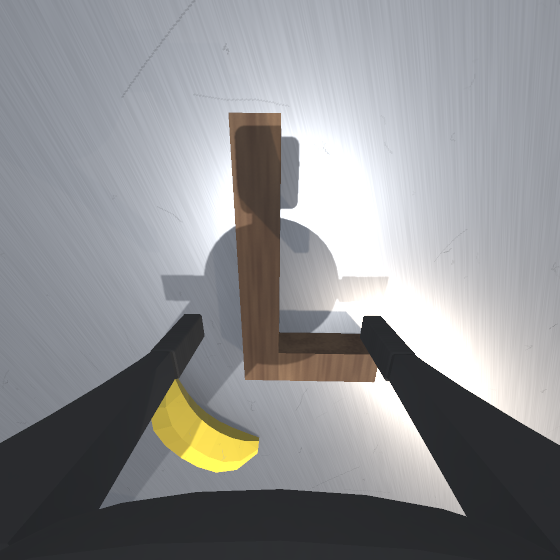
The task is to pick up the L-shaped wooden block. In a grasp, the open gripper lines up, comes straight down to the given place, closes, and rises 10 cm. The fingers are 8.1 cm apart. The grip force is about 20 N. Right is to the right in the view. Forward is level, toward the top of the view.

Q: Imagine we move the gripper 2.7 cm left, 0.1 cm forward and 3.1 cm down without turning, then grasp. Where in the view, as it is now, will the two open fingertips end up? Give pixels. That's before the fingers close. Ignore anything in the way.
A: (180, 298) and (302, 299)

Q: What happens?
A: It's held firmly, and lifts cleanly.

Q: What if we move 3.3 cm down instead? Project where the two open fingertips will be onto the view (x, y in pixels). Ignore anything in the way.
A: (221, 298) and (343, 299)
